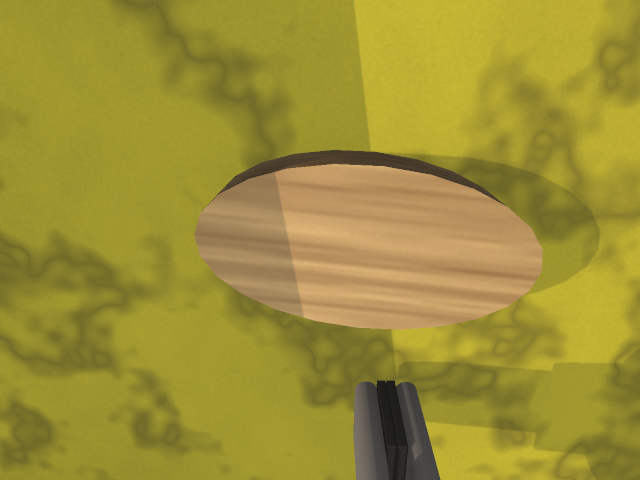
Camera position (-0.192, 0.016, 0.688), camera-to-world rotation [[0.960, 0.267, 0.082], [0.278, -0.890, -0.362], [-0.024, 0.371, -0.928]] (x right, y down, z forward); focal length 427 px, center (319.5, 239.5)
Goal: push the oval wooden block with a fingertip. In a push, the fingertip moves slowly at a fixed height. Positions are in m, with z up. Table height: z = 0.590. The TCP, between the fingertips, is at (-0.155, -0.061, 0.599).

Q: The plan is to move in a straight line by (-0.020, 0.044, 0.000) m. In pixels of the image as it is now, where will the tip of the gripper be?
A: (363, 242)

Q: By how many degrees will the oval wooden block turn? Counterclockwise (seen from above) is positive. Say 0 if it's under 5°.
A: 0

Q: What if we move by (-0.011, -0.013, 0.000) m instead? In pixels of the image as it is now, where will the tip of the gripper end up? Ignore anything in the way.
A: (328, 436)
